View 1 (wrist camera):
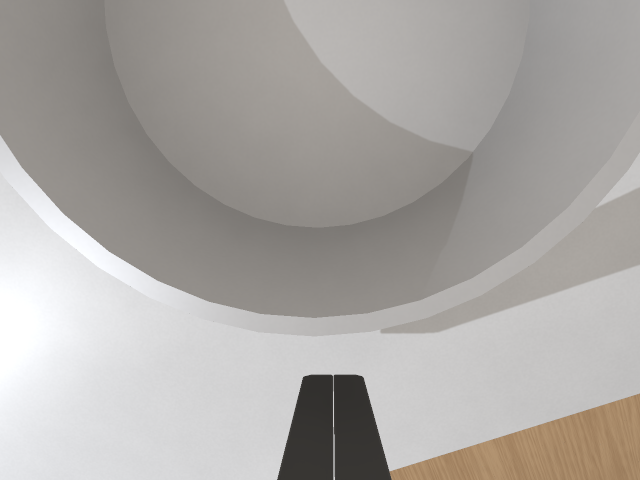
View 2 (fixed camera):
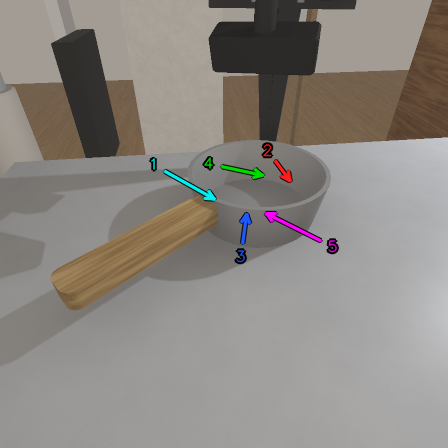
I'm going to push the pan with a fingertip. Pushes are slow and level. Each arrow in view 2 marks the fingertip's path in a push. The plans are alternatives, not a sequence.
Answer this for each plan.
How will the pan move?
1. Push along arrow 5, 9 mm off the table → It slides along with almost no turn.
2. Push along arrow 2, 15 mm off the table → It slides, and turns clockwise by about 15° (seen from above).
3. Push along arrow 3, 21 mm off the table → It slides along with almost no turn.
